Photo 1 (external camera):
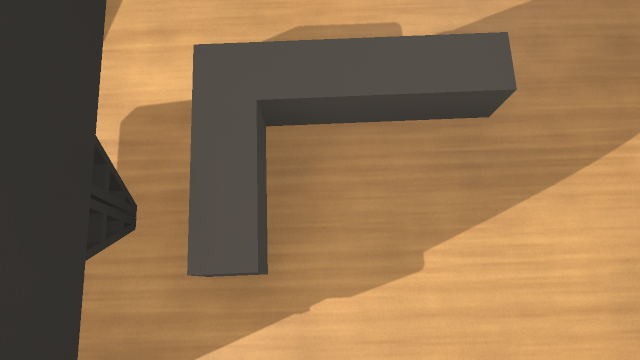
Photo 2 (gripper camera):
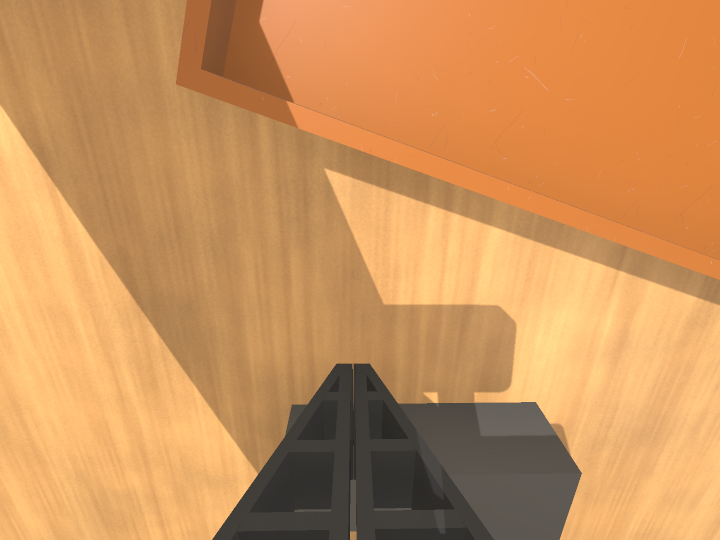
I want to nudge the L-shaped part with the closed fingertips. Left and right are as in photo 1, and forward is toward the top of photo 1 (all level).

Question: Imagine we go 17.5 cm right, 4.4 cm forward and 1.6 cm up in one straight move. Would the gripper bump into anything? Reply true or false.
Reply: true
